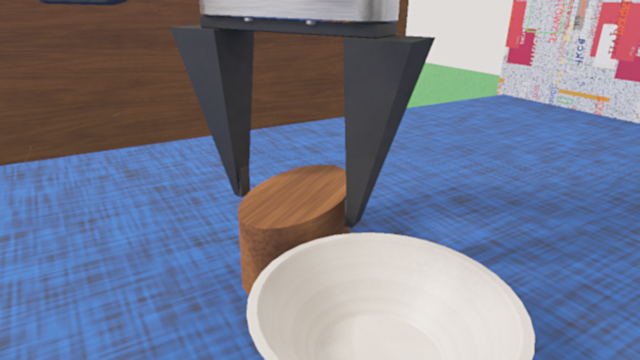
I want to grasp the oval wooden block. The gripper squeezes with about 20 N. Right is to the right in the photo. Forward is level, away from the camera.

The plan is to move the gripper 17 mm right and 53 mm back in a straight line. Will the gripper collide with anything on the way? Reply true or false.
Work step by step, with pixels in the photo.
Path of the gripper's tip: [293, 208] to [324, 261]
Height above the table: 28 mm to 28 mm
After 12 mm, a finger hits the bowl at [363, 234].
Answer: true
